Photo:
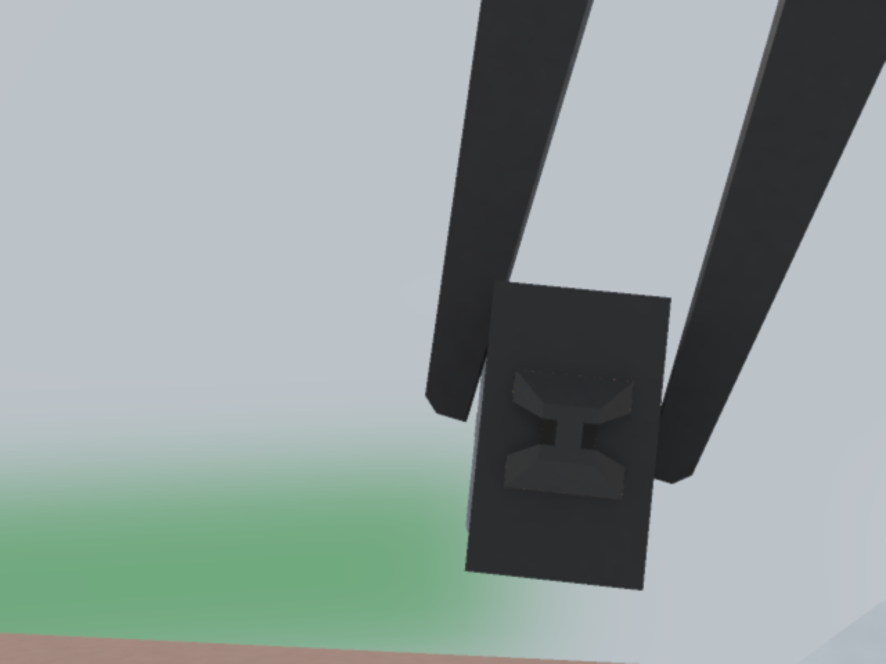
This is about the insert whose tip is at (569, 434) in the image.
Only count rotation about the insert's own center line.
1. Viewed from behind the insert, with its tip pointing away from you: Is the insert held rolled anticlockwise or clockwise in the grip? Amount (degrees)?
11 degrees clockwise

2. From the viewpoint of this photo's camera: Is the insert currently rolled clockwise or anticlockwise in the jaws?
anticlockwise

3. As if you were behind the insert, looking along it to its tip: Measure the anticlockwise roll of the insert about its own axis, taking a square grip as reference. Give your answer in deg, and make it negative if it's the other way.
-11

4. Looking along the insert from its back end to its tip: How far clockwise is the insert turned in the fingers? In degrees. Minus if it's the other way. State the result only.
11

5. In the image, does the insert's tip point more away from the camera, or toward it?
toward
